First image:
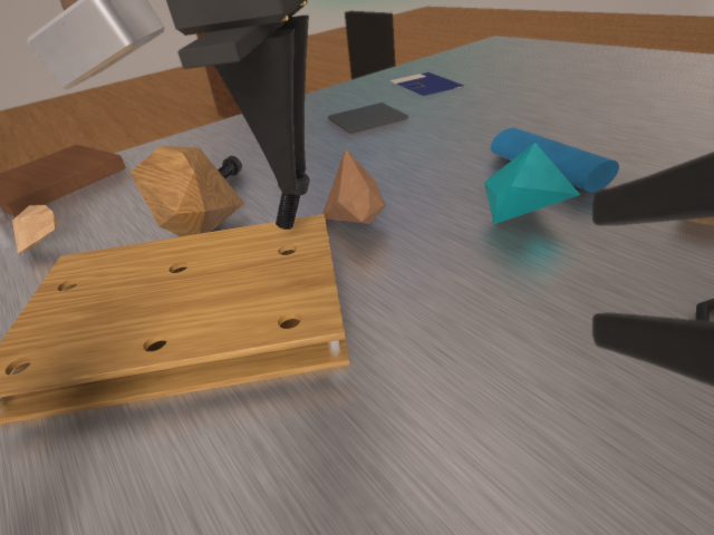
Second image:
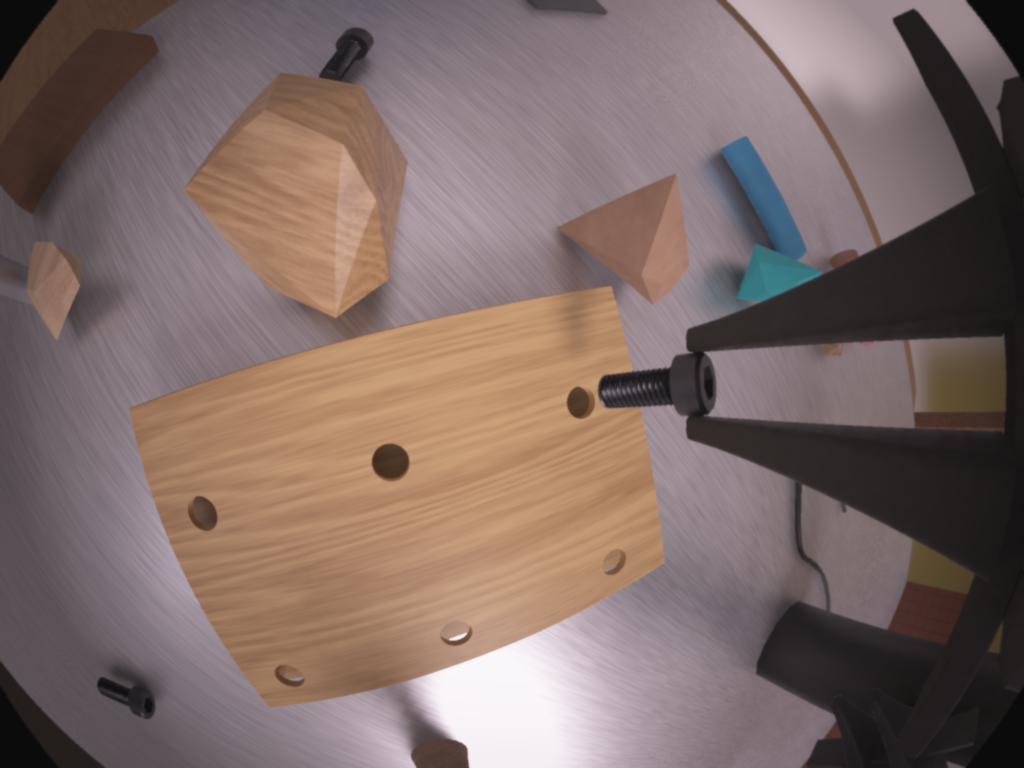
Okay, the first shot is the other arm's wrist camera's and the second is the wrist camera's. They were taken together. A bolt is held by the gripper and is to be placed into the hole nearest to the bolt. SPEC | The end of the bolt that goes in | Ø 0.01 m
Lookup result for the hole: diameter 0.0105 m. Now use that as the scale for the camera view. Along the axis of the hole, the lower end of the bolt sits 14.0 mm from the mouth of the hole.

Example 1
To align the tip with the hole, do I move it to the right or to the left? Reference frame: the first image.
left
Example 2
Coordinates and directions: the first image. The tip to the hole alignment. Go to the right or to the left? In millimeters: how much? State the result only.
1 mm left
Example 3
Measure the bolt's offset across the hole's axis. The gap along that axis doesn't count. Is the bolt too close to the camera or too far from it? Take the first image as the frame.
Too far
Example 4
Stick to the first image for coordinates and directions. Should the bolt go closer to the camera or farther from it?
Closer
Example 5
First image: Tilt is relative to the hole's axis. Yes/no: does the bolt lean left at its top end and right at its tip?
no
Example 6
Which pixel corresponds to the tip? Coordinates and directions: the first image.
(284, 225)
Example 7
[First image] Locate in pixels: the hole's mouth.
(287, 249)
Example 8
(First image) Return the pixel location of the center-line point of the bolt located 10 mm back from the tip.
(287, 209)
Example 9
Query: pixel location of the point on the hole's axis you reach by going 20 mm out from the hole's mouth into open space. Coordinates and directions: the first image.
(280, 218)
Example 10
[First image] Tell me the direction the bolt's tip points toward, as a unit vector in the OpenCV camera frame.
[-0.27, 0.79, 0.56]
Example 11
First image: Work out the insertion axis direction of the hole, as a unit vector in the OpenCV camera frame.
[0.11, 0.81, 0.58]
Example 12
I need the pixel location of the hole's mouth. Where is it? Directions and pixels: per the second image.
(581, 402)
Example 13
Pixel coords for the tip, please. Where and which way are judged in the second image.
(606, 391)
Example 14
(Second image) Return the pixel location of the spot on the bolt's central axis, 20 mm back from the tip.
(671, 386)
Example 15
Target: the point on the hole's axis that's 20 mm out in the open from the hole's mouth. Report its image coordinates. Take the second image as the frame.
(619, 403)
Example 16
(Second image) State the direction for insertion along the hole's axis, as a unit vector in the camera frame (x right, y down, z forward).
[-0.35, 0.03, 0.94]
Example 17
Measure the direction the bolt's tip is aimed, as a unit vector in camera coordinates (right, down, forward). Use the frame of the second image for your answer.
[-0.67, 0.08, 0.74]
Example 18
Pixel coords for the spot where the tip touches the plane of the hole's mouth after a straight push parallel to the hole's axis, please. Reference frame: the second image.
(581, 392)
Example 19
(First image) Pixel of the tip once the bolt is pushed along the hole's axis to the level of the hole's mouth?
(289, 246)
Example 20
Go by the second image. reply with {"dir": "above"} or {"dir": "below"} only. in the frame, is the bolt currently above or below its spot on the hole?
{"dir": "above"}
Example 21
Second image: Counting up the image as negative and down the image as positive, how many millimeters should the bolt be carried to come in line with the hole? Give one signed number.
+3 mm
